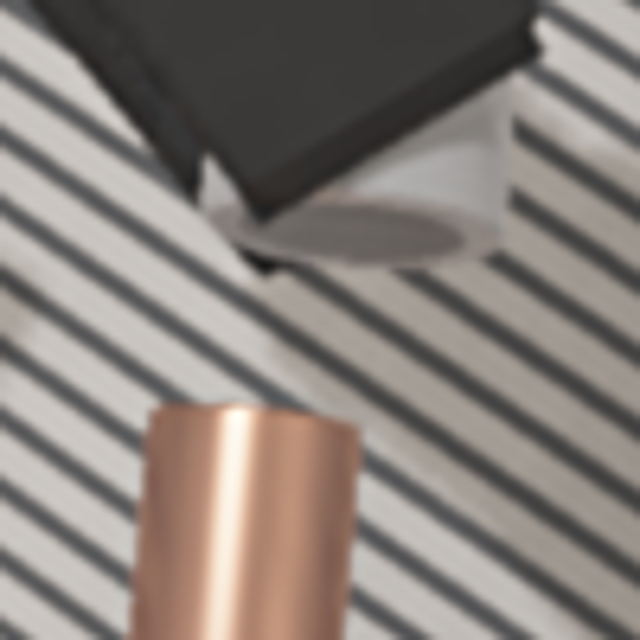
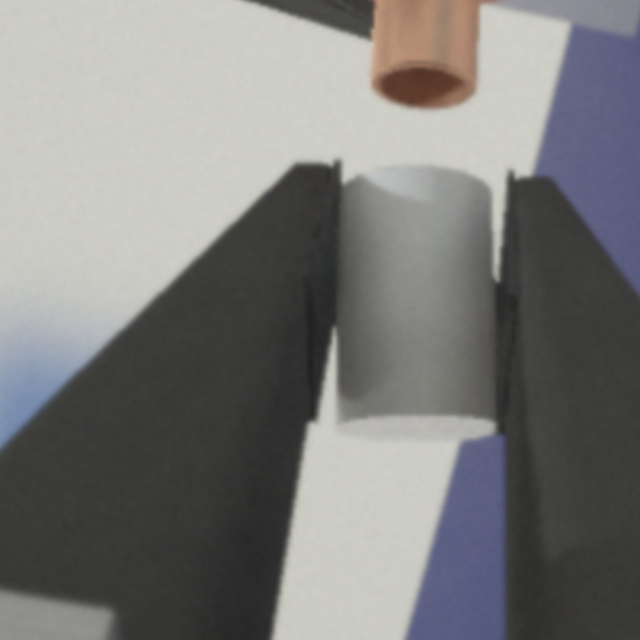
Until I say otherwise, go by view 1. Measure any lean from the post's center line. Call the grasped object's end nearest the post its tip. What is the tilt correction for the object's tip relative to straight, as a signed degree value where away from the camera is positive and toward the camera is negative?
+3°

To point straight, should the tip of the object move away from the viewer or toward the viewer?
away

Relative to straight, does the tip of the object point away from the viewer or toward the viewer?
toward

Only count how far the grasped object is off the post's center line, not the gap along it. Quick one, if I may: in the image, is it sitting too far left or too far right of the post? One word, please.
right
